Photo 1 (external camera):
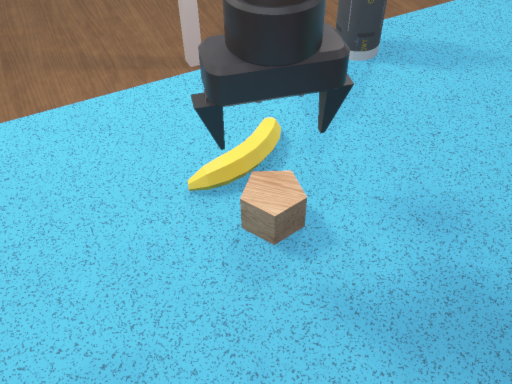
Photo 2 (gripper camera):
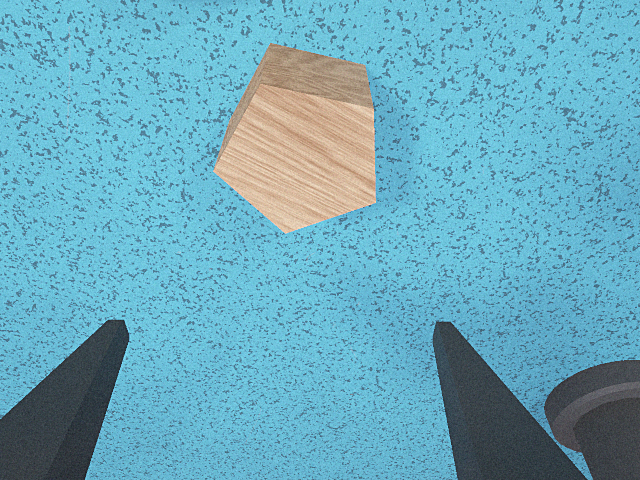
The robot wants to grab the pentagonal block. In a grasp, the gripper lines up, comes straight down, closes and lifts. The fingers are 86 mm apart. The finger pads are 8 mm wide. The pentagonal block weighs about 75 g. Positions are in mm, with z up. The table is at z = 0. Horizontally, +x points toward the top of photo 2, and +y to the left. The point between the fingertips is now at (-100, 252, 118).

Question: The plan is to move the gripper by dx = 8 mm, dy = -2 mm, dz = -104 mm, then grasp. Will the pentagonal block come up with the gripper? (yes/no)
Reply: yes

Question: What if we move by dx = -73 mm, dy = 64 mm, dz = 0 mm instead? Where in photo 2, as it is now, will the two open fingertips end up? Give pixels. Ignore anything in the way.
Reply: (2, 459) and (234, 461)

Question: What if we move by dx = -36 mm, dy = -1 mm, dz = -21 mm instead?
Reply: (172, 348) and (413, 350)

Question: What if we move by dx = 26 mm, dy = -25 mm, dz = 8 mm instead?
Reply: (196, 280) and (562, 283)

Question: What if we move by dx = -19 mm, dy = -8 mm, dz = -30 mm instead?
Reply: (188, 300) and (433, 302)
